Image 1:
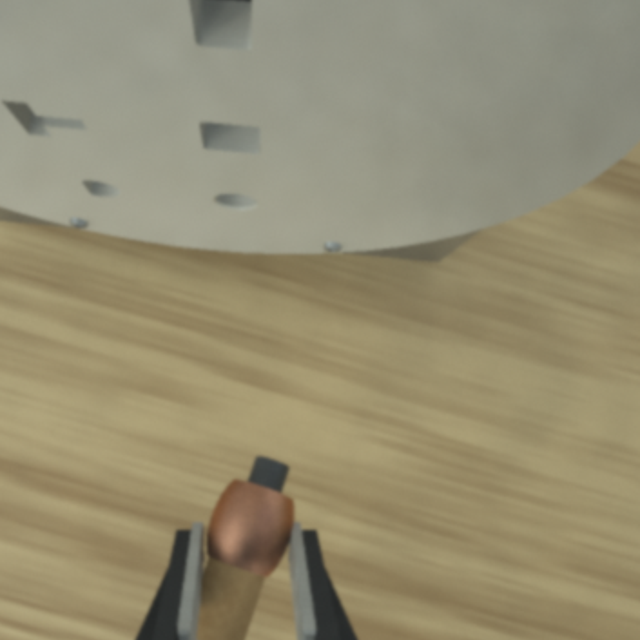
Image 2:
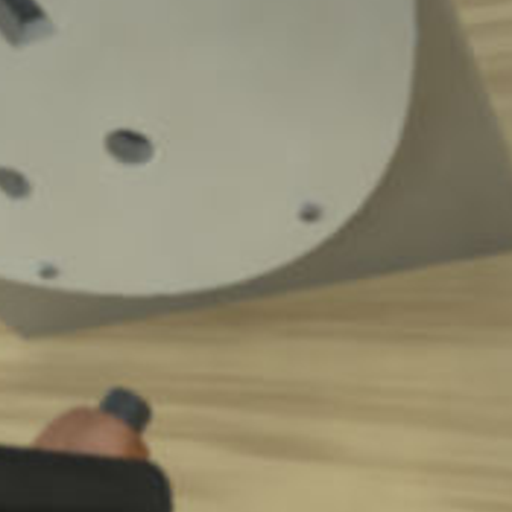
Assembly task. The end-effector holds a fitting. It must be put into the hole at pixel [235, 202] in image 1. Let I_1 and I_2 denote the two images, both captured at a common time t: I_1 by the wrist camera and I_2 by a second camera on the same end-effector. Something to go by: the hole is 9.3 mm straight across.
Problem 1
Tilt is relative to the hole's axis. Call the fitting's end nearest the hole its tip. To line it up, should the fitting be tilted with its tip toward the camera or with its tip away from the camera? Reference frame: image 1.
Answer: Tilt it 13° with its tip toward the camera.
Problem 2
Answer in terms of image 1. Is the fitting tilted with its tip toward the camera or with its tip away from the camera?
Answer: It's tilted 13° with its tip away from the camera.
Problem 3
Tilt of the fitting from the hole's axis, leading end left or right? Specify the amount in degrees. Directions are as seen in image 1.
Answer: 14° right
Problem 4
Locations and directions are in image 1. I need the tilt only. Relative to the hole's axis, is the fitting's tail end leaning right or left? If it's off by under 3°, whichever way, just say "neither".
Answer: left
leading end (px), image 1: [273, 461]
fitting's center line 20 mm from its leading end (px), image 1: [243, 547]
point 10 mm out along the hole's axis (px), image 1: [231, 247]
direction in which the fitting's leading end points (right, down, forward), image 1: [0.33, -0.93, 0.19]
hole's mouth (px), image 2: [130, 149]
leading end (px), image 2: [131, 403]
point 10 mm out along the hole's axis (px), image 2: [119, 191]
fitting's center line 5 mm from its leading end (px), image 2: [115, 426]
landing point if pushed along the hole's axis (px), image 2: [190, 130]
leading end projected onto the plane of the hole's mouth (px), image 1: [297, 207]
